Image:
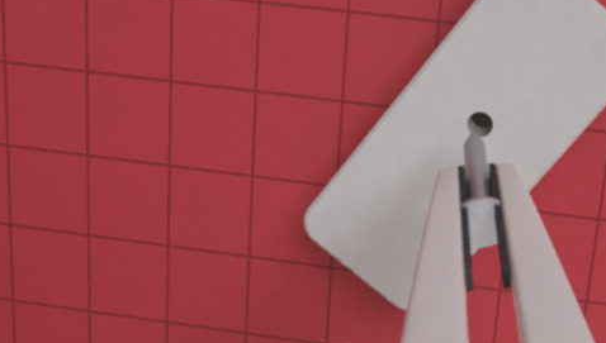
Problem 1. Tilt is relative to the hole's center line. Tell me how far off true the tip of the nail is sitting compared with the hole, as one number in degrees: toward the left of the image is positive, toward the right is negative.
7.1°

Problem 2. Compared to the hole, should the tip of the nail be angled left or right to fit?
Right.

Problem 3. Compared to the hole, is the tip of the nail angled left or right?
Left.

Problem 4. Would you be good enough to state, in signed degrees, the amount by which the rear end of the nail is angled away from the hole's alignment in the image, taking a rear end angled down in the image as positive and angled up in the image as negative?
+14.9°

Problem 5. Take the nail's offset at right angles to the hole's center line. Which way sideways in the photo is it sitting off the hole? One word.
left

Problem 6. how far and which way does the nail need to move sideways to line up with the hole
0.9 mm right
